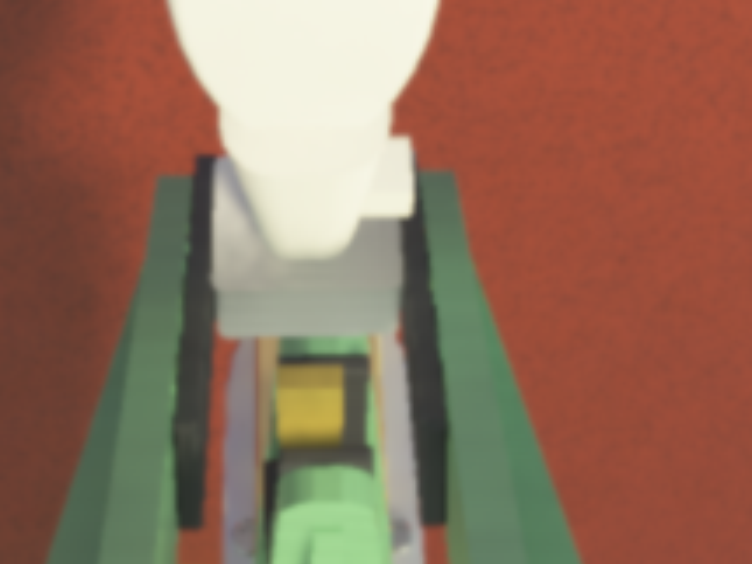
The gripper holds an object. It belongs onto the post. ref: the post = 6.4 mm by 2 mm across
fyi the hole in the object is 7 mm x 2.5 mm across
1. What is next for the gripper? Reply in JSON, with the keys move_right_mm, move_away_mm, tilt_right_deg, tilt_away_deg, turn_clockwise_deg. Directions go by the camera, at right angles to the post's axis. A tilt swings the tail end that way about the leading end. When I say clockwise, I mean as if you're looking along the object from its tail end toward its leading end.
{"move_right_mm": 0.0, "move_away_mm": -2.4, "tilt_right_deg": 0, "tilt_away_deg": 0, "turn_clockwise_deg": 0}

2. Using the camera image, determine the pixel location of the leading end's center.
(307, 270)

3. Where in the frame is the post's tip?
(309, 377)

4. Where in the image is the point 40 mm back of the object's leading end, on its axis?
(303, 47)

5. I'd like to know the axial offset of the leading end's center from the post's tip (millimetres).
20.1 mm

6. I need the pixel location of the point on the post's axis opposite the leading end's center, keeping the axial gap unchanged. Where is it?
(307, 299)

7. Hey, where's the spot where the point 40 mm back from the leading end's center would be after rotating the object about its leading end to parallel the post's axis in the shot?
(303, 47)

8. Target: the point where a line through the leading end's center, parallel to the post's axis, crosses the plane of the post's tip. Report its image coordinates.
(308, 350)
